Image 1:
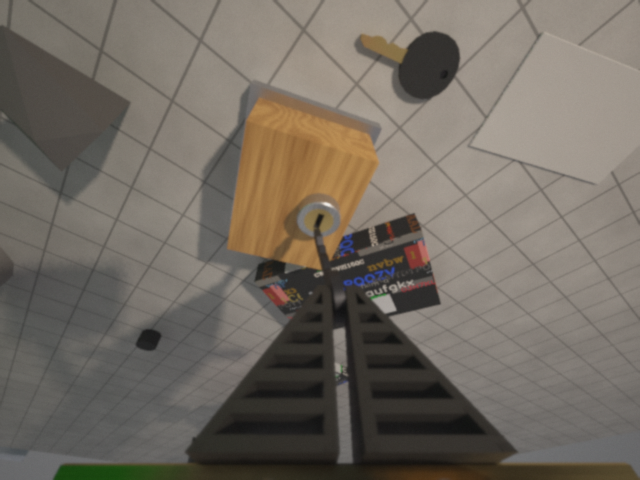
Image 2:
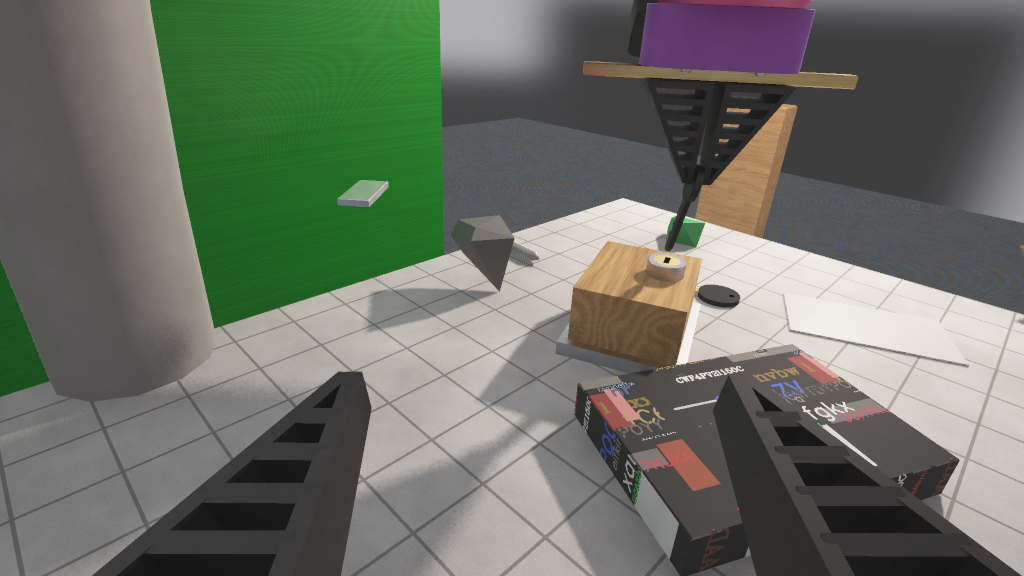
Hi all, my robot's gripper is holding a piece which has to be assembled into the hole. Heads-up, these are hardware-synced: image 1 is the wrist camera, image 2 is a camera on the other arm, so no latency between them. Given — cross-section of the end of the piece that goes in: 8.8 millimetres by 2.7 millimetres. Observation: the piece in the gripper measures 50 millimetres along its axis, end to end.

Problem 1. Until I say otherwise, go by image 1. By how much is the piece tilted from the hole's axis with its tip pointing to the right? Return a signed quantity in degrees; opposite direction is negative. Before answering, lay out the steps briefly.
Tip at (316, 230)
30 mm back along its center line: (329, 277)
If it were straight, that would be at (315, 278)
The difference has a component of 13.5 px to the right
At about 2.49 px/mm, that's 13.5 / 2.49 = 5.4 mm
Its rear end leans asin(5.4 / 30) = 10° that way, so its tip points to the left
Answer: -10
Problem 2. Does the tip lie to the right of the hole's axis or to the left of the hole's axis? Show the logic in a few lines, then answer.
Tip at (316, 230), hole at (318, 221)
Gap along the axis ≈ 6.5 mm
Pushed straight in, it lands at (316, 222)
Its miss has a component of 2.4 px to the left
Scale that way ≈ 2.02 px/mm
Offset = 2.4 / 2.02 = 1.2 mm
Answer: Left
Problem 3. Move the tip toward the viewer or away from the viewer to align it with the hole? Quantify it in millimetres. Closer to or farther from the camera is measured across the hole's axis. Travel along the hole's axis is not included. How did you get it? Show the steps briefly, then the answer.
Image 1: tip at (316, 230), hole at (318, 221)
Image 2: tip at (667, 250), hole at (667, 260)
Let g be the gap along the axis, d the offset away from image 1's camera, and s the offset to the right in image 1
s ≈ -1.2 mm
In image 1 it looks 4.4 mm out along the axis: 0.61 g + 0.79 d + 0.01 s = 4.4
In image 2 it looks 5.7 mm out along the axis: 0.93 g - 0.37 d + 0.08 s = 5.7
Solving: g = 6.5 mm, d = 0.6 mm
Answer: Toward, 0.6 mm
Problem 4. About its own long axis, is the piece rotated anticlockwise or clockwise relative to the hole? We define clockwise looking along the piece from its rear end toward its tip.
Anticlockwise
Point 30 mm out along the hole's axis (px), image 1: (318, 265)
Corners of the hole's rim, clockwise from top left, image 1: (318, 213), (324, 214), (318, 228), (312, 227)
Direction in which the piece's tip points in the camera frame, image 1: [-0.18, -0.65, 0.73]
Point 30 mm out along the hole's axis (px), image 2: (676, 210)
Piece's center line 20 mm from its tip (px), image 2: (679, 217)
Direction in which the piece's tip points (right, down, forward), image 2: [-0.22, 0.86, 0.46]
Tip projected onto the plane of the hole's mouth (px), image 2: (665, 260)
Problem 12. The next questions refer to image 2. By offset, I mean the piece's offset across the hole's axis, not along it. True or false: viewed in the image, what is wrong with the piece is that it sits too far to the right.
False
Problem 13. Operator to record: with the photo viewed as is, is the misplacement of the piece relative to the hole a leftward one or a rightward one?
Leftward
